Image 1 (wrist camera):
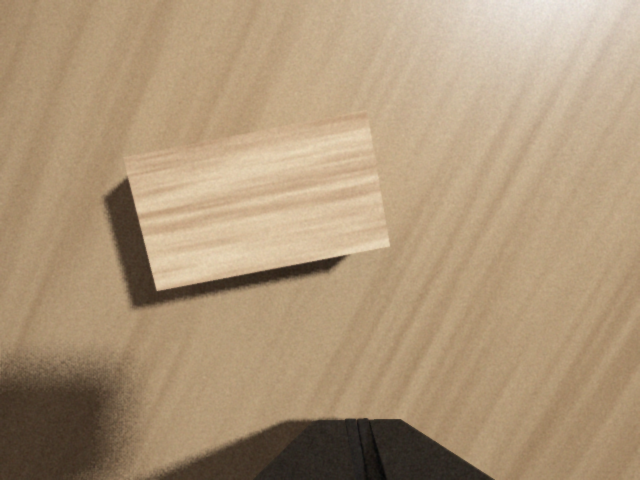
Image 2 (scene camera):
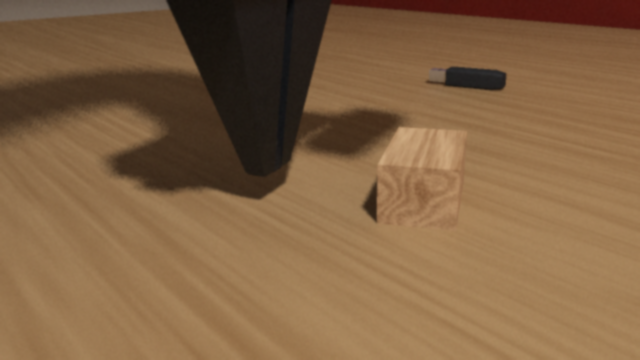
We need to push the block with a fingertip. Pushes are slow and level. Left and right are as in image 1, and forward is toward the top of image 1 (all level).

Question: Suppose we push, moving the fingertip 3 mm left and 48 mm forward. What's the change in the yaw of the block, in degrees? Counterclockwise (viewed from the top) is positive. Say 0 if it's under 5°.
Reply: 19

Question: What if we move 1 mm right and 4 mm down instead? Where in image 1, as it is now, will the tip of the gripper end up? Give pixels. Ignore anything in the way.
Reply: [360, 423]

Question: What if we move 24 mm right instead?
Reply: [468, 431]

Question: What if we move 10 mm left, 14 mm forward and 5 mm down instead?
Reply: [309, 363]

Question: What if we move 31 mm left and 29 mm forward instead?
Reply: [207, 304]

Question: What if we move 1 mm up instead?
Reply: [356, 435]

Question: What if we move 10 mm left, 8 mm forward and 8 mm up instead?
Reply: [311, 418]

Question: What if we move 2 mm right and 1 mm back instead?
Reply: [367, 438]
